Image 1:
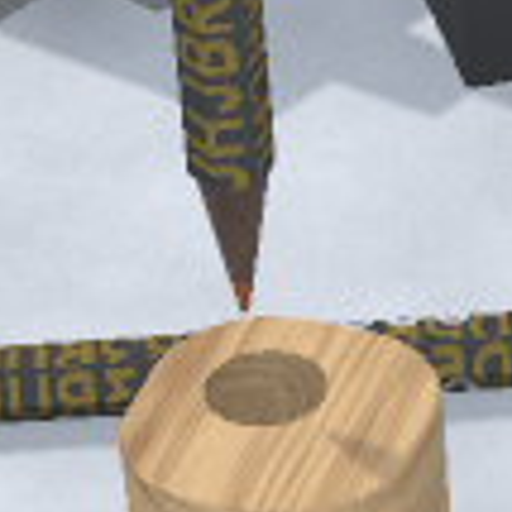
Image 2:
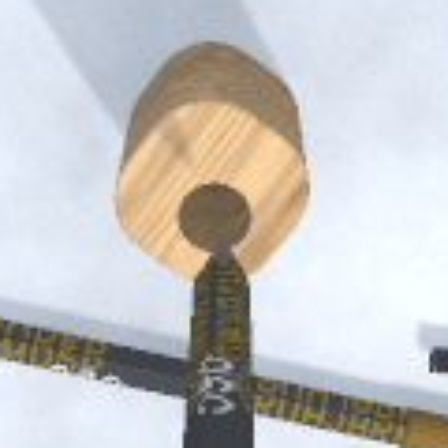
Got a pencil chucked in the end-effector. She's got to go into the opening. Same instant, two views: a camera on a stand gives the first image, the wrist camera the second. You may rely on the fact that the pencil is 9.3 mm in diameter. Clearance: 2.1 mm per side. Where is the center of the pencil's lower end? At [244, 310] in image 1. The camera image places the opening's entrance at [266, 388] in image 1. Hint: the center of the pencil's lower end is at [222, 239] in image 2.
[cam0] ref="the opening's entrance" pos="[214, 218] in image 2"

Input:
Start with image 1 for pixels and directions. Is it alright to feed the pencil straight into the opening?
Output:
Yes. It's lined up and straight, so push it straight in.
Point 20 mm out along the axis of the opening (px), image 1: [252, 242]
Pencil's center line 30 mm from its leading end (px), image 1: [224, 83]
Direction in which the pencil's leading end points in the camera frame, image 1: [-0.06, 0.77, 0.63]
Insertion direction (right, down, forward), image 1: [-0.06, 0.77, 0.63]
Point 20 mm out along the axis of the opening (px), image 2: [213, 260]
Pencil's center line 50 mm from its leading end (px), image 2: [220, 367]
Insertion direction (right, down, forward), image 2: [-0.06, -0.36, 0.93]
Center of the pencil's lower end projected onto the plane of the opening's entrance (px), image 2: [223, 216]
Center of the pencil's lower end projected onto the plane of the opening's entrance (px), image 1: [253, 392]
